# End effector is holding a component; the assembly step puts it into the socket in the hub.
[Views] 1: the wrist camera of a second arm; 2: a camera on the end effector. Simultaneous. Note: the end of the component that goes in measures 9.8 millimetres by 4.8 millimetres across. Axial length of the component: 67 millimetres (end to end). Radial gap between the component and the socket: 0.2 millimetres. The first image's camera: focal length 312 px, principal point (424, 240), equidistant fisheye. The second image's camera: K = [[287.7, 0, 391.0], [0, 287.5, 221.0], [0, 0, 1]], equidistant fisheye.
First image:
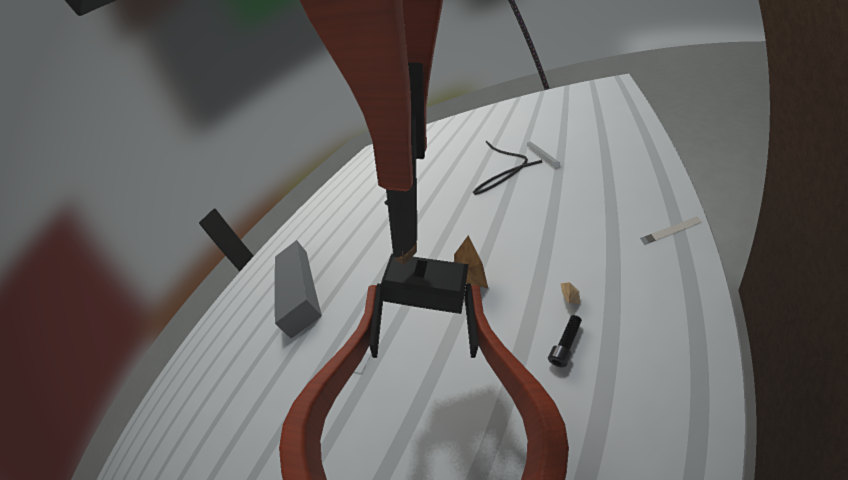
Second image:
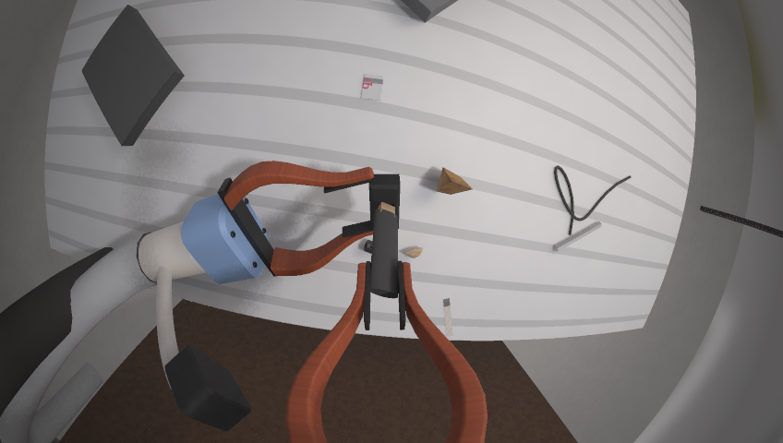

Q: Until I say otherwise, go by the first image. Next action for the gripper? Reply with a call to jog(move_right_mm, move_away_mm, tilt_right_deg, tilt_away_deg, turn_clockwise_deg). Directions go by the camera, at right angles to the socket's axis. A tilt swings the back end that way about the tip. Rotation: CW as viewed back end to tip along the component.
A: jog(6.4, -1.4, -1, 2, -26)
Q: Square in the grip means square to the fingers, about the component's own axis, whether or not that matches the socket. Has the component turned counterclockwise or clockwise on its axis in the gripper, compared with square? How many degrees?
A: 26° clockwise
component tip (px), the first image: (406, 256)
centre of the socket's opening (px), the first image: (420, 268)
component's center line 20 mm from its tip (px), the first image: (404, 226)
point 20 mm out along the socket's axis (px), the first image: (419, 239)
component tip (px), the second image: (386, 206)
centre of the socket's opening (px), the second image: (387, 207)
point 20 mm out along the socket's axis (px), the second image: (387, 226)
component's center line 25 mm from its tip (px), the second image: (385, 233)
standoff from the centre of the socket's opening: 8 mm
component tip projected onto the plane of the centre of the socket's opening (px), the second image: (386, 199)
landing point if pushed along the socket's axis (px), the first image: (407, 267)
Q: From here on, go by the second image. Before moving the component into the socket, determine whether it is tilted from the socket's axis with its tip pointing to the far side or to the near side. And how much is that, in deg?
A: 2° to the near side
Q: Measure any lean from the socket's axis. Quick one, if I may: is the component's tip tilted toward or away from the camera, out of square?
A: Toward
